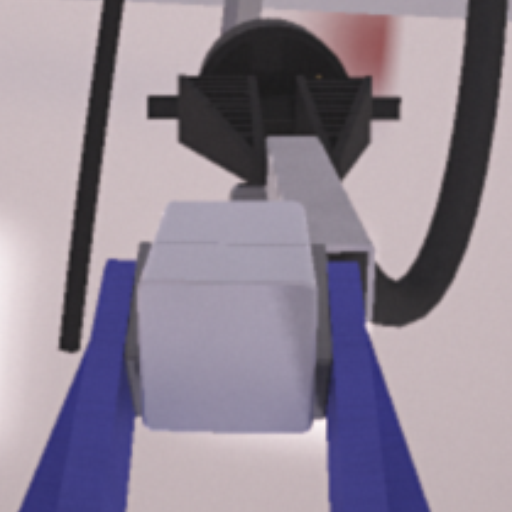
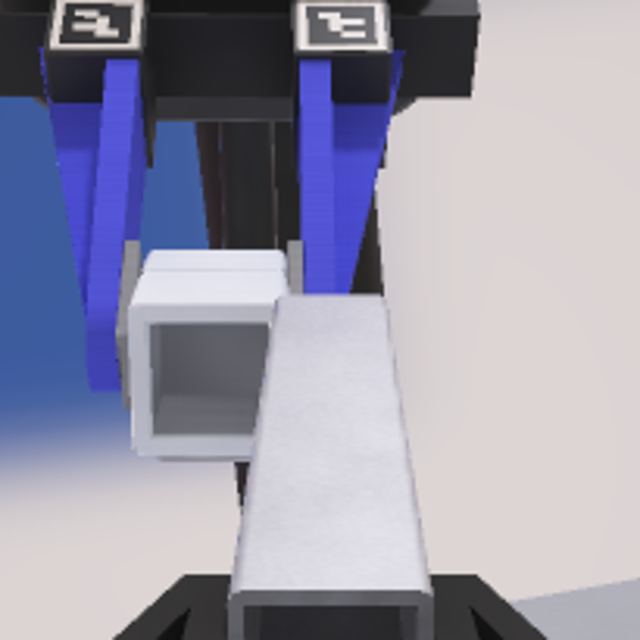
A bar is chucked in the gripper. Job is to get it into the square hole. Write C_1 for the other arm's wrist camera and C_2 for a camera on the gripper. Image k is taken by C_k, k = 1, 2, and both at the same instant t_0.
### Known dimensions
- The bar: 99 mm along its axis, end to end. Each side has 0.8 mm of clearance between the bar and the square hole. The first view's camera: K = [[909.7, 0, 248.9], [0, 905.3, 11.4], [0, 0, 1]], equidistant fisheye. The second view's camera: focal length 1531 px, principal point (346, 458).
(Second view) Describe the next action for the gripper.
Swing the bar's tail end 2 degrees right, pivoting on its tip. Shift the bar 16.7 mm left and 7.3 mm farther from the camera. Then push it straight in.
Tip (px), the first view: (331, 285)
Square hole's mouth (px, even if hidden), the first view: (234, 265)
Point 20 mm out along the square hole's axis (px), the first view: (237, 227)
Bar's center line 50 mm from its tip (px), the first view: (307, 209)
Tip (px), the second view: (330, 349)
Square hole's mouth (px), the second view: (209, 381)
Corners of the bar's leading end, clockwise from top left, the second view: (274, 295), (387, 295), (385, 403), (275, 403)
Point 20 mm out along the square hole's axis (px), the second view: (203, 427)
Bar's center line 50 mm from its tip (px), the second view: (330, 469)
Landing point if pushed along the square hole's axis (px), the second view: (328, 332)
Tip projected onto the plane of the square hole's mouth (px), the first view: (335, 304)

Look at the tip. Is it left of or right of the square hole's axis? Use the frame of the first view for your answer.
Right

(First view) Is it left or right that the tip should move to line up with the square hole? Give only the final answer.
Left
